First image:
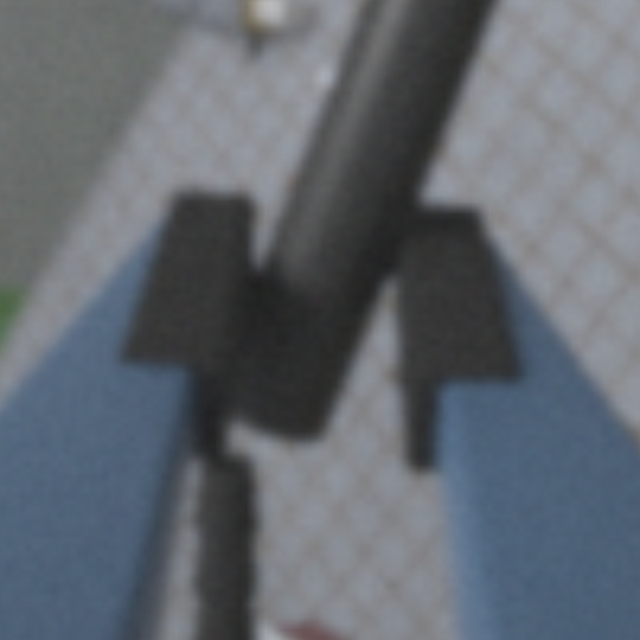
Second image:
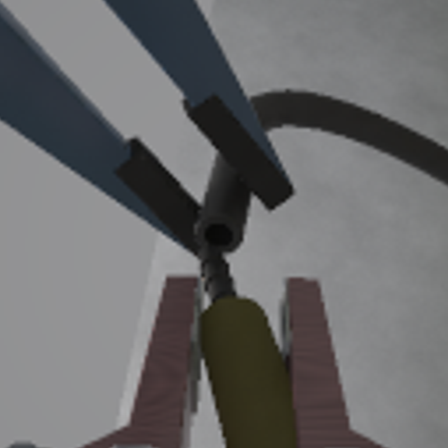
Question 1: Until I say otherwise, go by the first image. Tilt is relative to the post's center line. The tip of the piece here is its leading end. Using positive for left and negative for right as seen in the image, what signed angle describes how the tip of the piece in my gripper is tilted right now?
18°
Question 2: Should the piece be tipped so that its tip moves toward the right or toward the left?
Its tip should move toward the right.
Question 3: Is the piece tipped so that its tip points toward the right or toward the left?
Its tip points toward the left.
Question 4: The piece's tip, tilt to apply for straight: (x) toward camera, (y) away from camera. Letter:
y
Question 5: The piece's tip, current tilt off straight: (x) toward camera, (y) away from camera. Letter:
x
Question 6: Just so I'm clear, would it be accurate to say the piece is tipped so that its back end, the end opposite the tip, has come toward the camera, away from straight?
No
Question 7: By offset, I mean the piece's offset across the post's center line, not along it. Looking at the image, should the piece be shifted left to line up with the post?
Yes
